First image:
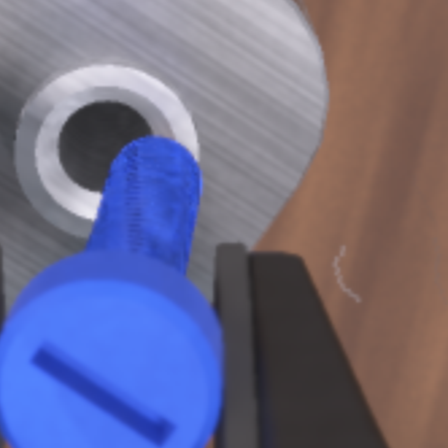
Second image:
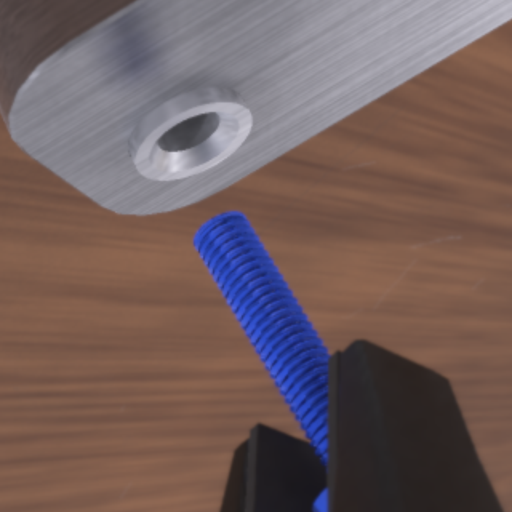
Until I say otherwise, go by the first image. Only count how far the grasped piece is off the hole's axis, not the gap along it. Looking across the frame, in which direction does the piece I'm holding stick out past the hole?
To the right.
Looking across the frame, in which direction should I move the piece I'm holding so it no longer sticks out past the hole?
To the left.
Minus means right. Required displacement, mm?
3.2 mm
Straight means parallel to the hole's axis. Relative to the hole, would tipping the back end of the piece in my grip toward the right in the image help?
Yes
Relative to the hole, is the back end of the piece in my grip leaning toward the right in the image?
No
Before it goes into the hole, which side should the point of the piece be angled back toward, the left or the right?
It should be angled back toward the left.
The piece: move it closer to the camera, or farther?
Farther
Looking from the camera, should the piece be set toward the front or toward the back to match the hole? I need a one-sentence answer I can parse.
It should be set toward the back.
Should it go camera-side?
No.
